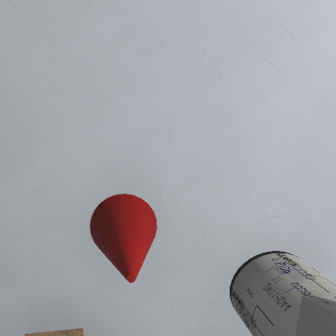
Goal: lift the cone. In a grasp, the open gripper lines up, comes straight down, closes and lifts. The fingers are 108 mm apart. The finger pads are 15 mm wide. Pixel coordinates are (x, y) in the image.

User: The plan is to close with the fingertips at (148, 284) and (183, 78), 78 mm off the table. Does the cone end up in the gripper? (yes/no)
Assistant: no
